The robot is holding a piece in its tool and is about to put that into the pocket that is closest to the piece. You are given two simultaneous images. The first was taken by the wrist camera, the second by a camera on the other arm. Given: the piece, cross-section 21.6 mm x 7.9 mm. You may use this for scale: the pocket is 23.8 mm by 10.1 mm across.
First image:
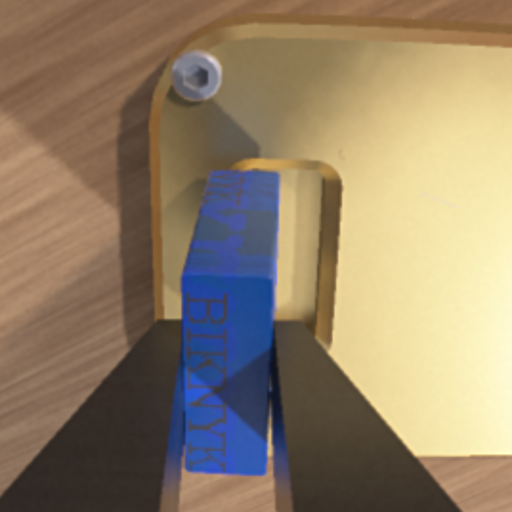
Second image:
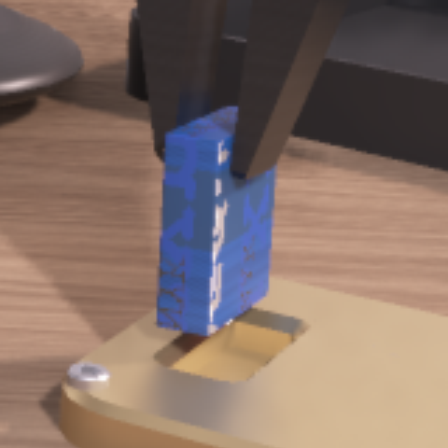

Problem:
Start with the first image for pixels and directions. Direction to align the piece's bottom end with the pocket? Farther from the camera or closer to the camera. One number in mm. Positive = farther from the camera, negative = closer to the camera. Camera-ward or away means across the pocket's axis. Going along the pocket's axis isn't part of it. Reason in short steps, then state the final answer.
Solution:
The first image: leading end at (243, 258), pocket at (279, 267)
The second image: leading end at (213, 310), pocket at (233, 341)
Let g be the gap along the axis, d the offset away from the first image's camera, and s the offset to the right in the first image
s ≈ -4.3 mm
In the first image it looks -1.3 mm out along the axis: 0.46 g + 0.89 d + 0.04 s = -1.3
In the second image it looks 4.0 mm out along the axis: 0.93 g - 0.35 d - 0.12 s = 4.0
Solving: g = 2.7 mm, d = -2.7 mm
Answer: 2.7
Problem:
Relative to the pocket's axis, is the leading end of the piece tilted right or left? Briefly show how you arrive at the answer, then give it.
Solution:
Leading end at (243, 258)
20 mm back along its center line: (231, 346)
If it were straight, that would be at (240, 350)
The difference has a component of 9.8 px left
At about 10.39 px/mm, that's 9.8 / 10.39 = 0.9 mm
Its rear end leans asin(0.9 / 20) = 3° that way, so its leading end points right
Answer: right
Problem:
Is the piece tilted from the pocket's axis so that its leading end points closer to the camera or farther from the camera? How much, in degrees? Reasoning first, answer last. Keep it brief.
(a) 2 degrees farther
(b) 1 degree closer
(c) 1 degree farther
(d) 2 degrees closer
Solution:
If it were straight, the piece would be seen about 26° from end-on
It's seen about 25° from end-on
Its rear end leans 26 - 25 = 1° closer to the camera, so its leading end points farther from the camera
Answer: c
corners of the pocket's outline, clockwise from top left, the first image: (238, 174), (327, 175), (316, 352), (236, 351)
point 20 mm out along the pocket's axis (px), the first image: (284, 358)
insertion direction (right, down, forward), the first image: [0.01, -0.44, 0.90]
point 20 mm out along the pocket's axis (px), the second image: (247, 201)
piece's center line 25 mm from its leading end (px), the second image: (223, 133)
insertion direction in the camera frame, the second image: [-0.06, 0.94, 0.34]
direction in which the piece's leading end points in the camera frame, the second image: [-0.03, 0.95, 0.30]
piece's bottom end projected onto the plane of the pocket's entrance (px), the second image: (211, 328)
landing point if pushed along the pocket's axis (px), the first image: (243, 248)
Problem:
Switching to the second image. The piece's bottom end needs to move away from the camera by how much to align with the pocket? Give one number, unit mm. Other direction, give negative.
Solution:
-3.9
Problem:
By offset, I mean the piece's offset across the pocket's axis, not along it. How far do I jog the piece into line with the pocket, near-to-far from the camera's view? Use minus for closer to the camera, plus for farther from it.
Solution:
-3.9 mm
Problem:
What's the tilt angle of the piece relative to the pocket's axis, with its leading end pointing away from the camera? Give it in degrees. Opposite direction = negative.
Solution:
-2
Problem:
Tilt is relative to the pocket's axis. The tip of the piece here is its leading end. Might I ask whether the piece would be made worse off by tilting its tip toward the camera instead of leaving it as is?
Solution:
Yes
